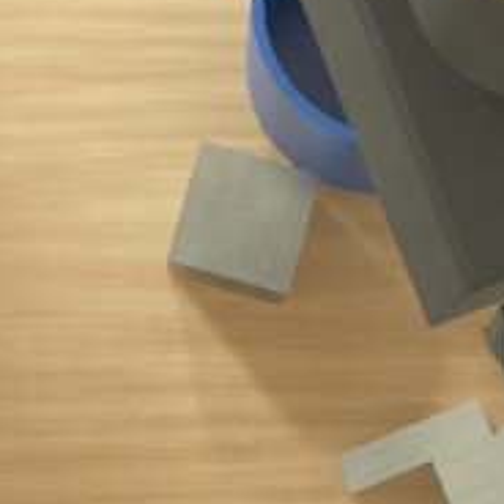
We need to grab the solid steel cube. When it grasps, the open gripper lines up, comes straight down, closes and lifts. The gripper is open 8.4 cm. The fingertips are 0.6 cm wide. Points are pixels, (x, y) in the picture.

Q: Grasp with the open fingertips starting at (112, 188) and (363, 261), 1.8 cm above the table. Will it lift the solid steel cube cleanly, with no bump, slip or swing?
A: Yes
